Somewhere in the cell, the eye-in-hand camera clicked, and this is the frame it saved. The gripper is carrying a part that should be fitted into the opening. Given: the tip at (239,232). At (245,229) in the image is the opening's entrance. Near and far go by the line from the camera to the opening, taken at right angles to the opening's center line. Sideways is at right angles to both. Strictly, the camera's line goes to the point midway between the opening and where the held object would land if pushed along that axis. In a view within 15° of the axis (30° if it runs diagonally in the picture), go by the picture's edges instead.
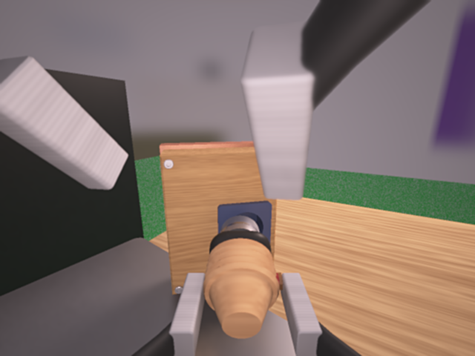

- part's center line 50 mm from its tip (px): (240,280)
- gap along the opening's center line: 4.2 mm
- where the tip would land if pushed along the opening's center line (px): (238,229)
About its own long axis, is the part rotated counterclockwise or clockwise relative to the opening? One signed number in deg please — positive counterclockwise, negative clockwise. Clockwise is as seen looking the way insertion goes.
0
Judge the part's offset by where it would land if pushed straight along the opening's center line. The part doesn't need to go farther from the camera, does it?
Yes, it does.
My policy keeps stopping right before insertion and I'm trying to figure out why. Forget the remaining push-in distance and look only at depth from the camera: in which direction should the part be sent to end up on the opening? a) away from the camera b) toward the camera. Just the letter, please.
a
